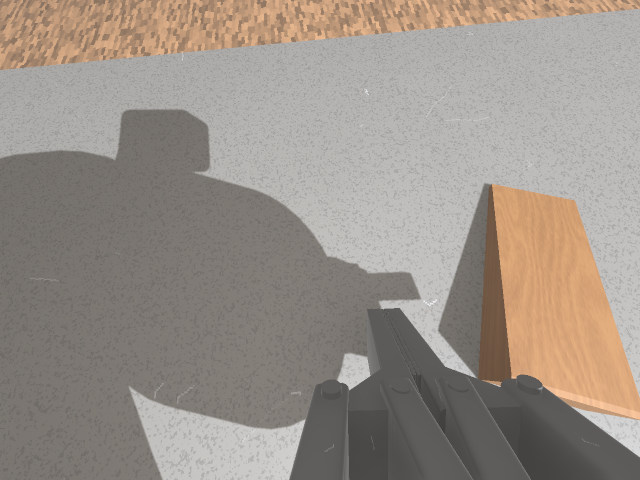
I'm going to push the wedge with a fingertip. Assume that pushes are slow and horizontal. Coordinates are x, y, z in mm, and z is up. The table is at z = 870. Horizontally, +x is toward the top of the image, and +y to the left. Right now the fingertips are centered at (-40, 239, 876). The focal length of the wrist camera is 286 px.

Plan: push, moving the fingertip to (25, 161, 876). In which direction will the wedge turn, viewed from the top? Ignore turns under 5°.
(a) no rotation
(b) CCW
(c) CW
c
